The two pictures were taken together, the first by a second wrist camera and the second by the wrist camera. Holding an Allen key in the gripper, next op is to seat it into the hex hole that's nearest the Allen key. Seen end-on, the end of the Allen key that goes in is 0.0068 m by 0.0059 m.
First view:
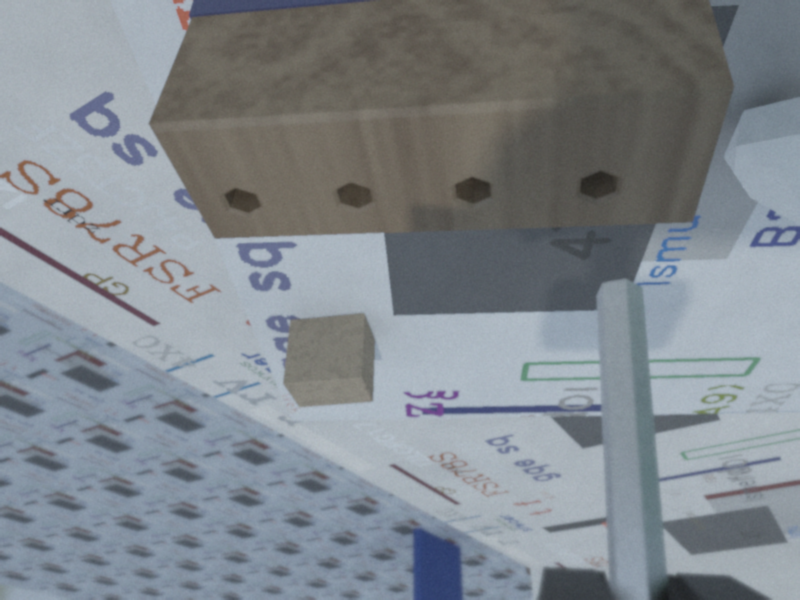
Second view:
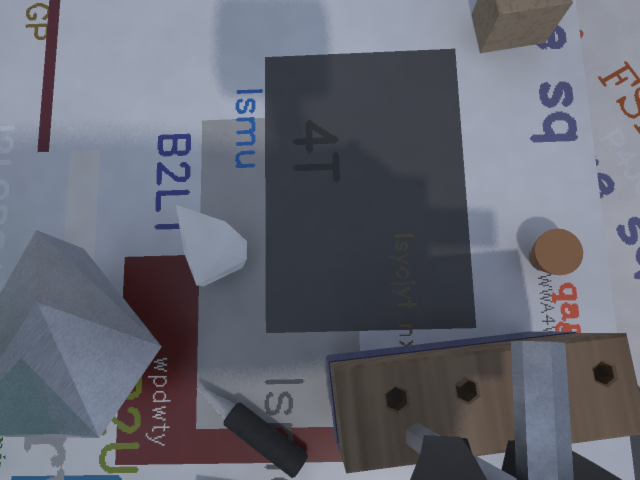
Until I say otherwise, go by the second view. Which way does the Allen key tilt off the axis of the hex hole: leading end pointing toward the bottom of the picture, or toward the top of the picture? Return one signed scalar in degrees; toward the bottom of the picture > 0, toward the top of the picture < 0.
2

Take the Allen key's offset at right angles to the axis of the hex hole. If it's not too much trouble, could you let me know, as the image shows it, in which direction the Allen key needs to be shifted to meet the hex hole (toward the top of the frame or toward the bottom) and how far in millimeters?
Toward the top of the frame, 5.8 mm

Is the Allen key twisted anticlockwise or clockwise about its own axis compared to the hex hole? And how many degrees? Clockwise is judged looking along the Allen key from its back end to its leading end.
9 deg clockwise

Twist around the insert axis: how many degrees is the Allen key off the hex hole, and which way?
9°, clockwise
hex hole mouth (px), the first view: [598, 188]
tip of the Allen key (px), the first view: [619, 289]
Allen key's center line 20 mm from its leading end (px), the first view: [627, 413]
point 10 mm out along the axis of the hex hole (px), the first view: [603, 231]
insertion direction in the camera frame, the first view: [0.08, -0.83, 0.56]
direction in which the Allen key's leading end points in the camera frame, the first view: [0.11, -0.84, 0.53]
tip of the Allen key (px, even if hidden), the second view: [416, 436]
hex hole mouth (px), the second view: [396, 399]
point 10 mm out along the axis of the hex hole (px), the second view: [403, 403]
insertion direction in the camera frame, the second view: [-0.03, 0.18, 0.98]
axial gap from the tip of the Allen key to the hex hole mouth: 26.0 mm
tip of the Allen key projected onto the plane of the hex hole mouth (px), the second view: [398, 418]
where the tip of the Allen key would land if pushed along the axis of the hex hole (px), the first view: [604, 164]
